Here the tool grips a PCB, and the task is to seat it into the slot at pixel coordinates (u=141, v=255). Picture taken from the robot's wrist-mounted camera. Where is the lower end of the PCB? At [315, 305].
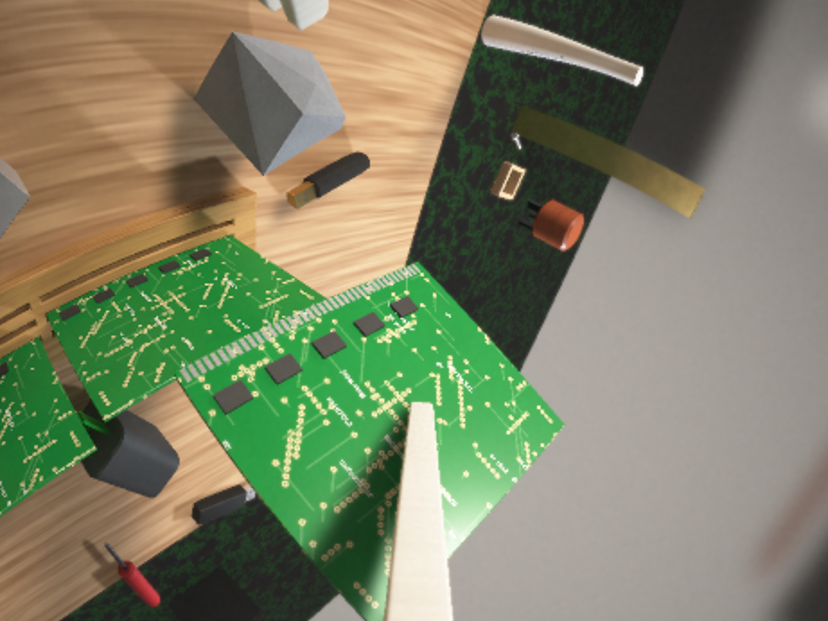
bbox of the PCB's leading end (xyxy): [180, 263, 413, 371]
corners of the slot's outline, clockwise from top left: [43, 296], [229, 220], [230, 225], [45, 302]
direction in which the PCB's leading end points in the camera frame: [-0.66, -0.75, 0.07]
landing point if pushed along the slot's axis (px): [176, 210]
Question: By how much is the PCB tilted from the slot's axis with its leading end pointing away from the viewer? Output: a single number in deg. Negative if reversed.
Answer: -14
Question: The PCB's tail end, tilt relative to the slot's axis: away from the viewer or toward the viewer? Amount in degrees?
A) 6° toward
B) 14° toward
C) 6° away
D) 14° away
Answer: D
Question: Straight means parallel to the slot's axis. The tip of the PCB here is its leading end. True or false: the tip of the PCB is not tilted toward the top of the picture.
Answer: False
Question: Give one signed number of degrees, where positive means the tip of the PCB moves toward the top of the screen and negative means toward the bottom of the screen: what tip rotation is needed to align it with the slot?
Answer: -12
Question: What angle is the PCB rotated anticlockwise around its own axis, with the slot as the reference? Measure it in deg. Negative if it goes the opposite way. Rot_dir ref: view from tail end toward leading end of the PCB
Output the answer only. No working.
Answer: 0
